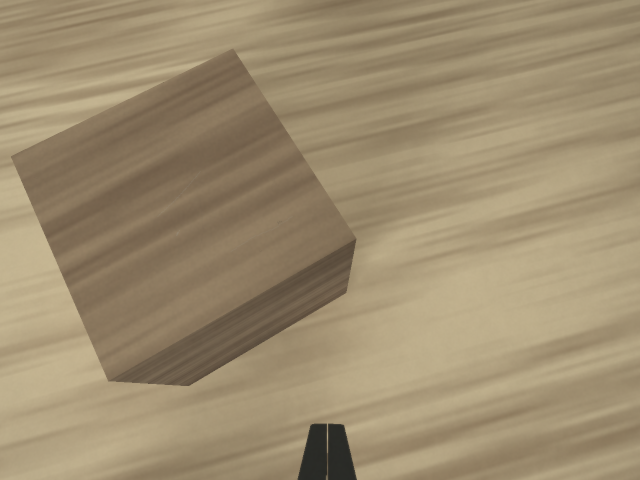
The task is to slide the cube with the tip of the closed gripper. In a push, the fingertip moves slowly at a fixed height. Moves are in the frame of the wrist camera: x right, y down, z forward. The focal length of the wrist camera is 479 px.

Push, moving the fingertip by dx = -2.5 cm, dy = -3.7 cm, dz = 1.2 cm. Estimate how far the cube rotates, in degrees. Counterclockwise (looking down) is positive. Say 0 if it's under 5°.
0

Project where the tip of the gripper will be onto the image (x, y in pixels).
[222, 258]
